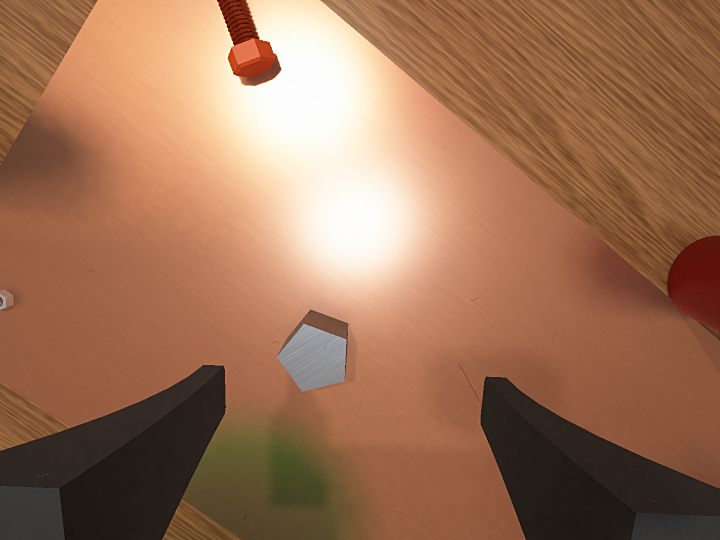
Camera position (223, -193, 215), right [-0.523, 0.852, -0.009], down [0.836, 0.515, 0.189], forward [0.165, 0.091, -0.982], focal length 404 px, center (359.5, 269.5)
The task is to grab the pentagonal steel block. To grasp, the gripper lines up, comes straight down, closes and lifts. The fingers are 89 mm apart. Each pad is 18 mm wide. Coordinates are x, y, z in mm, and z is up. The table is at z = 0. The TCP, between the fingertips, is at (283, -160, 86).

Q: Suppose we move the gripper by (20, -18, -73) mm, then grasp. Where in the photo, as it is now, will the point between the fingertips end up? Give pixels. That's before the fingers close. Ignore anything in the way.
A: (308, 338)

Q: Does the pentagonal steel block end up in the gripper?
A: Yes.

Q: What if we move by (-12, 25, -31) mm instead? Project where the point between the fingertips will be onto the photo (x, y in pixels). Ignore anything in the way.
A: (420, 365)

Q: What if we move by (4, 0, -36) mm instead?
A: (351, 360)
